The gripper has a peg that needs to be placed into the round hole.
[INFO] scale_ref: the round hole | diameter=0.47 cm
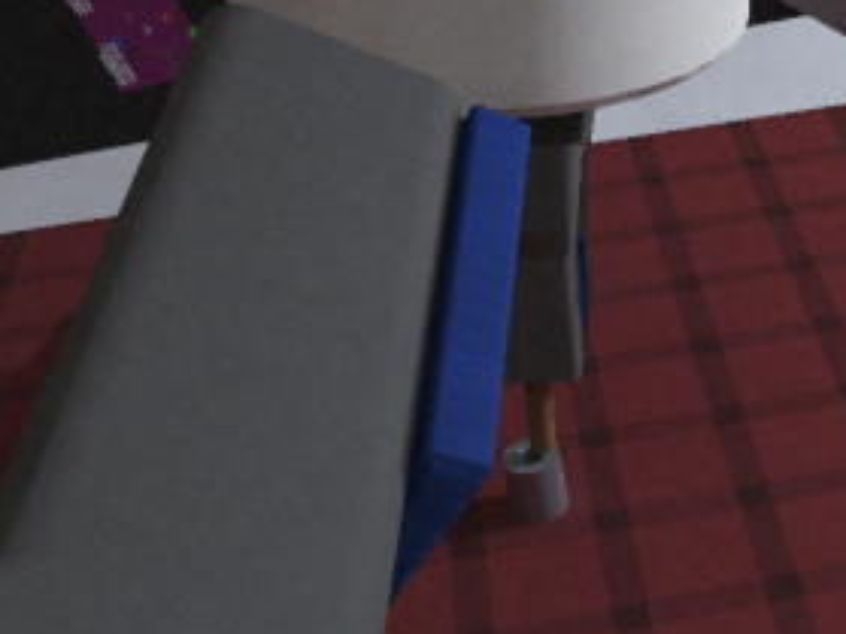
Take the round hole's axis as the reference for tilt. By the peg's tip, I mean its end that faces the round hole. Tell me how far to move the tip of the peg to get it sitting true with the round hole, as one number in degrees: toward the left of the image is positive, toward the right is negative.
-6°

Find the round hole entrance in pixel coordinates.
(530, 456)

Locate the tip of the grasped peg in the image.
(543, 447)

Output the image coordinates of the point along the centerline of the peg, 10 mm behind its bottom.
(539, 398)

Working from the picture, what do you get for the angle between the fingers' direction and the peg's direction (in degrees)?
0

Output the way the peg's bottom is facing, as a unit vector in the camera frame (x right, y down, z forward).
[-0.02, 0.80, 0.60]

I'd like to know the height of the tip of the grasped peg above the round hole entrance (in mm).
2

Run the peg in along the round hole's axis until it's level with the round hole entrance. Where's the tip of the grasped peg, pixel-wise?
(544, 455)

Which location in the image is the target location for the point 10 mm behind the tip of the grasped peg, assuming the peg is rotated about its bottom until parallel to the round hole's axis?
(533, 399)

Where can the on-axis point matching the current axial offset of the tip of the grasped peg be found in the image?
(528, 448)
